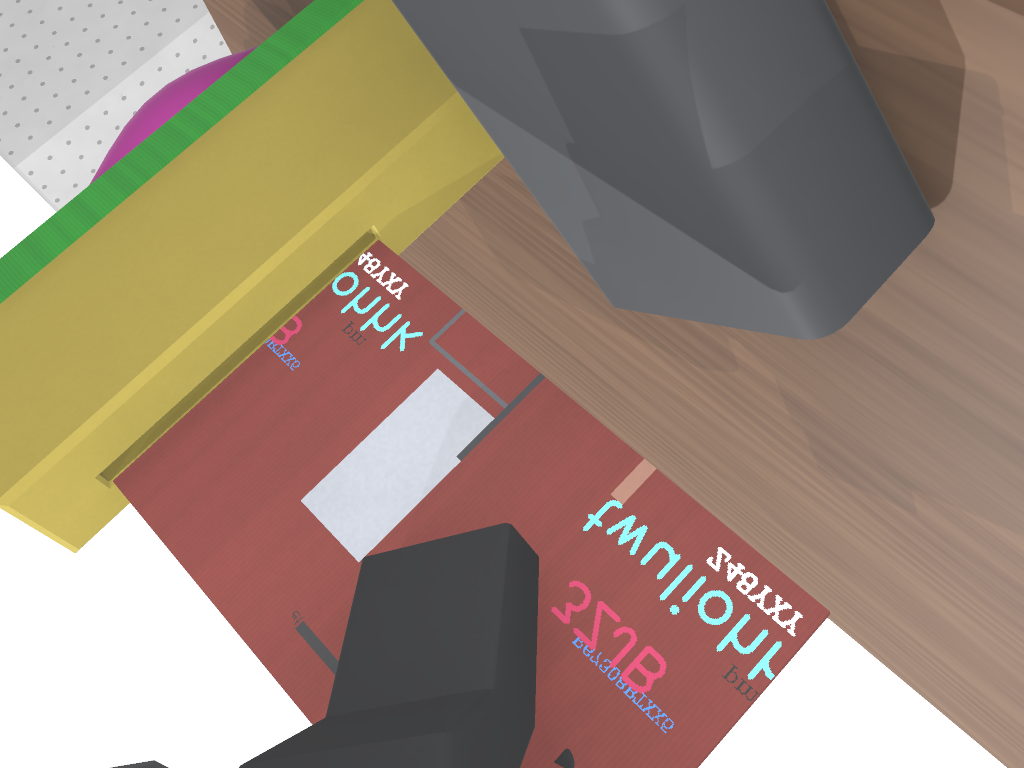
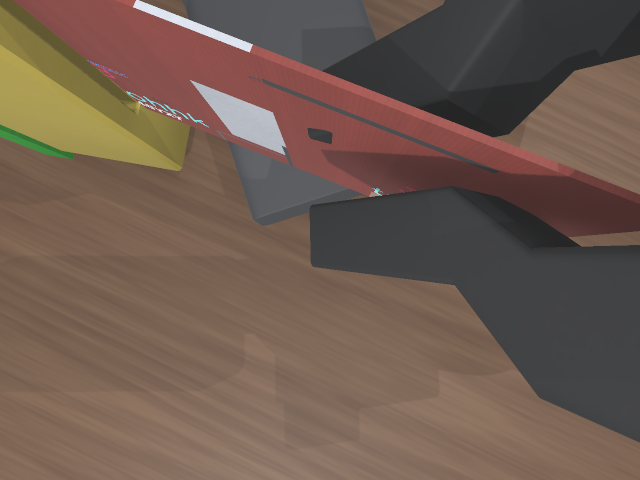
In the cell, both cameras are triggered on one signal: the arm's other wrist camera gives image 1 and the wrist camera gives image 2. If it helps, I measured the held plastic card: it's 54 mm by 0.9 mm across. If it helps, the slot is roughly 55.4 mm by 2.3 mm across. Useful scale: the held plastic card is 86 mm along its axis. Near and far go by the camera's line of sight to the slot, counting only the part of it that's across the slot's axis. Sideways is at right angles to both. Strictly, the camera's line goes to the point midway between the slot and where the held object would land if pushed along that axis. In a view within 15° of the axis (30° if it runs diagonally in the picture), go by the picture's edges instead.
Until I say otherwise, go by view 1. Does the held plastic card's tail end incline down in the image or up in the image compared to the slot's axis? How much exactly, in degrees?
Down, 1°

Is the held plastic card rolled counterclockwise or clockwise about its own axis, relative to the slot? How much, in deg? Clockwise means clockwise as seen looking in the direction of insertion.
Counterclockwise, 1°

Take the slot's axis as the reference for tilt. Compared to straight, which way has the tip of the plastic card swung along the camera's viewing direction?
Toward the camera

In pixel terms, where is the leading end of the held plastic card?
[251, 356]

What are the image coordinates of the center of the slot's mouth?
[246, 352]

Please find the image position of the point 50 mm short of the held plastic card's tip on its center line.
[471, 575]

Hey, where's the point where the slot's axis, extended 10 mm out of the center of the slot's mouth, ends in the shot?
[279, 383]

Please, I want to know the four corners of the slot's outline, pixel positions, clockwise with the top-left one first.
[101, 476], [372, 230], [378, 240], [111, 483]

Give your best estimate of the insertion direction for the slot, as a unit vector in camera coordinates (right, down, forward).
[-0.65, -0.48, 0.59]

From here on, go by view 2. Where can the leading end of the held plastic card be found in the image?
[76, 48]

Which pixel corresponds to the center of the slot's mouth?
[66, 47]

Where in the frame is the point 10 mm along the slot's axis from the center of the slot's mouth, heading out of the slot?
[125, 58]

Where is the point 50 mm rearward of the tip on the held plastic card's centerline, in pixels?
[351, 156]

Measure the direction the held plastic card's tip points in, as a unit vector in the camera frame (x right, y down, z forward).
[-0.93, -0.37, 0.03]

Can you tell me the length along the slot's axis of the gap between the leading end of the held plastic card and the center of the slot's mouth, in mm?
2 mm

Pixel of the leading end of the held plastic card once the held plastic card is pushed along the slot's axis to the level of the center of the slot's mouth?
[67, 47]

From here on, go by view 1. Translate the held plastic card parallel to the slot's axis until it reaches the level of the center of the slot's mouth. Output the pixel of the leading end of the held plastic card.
[245, 351]

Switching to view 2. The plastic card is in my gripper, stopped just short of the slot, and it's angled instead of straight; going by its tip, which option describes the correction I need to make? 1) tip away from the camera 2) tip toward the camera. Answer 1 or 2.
2
